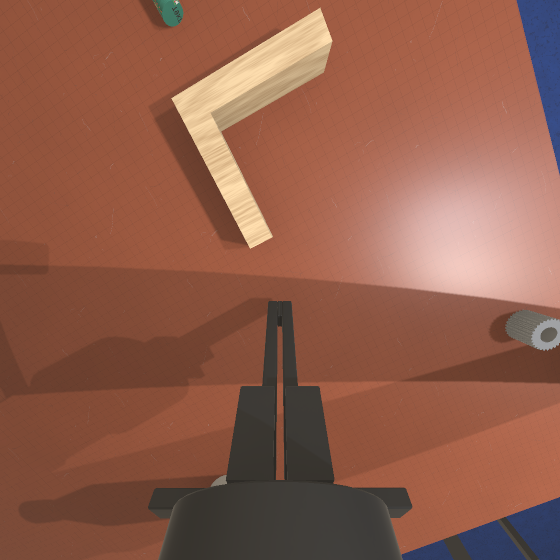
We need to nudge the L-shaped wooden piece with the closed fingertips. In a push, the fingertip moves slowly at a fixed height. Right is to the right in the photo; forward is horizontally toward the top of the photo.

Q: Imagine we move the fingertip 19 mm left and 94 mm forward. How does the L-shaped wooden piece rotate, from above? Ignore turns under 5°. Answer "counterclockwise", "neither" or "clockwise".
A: neither

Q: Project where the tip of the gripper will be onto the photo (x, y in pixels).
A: [256, 194]

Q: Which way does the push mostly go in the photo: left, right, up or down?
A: up

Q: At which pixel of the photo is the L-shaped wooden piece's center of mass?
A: [244, 134]

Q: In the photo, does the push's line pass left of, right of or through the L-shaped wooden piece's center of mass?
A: Through it

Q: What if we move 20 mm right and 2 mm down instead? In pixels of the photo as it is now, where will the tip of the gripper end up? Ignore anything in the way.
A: [302, 305]

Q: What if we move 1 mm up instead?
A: [279, 306]
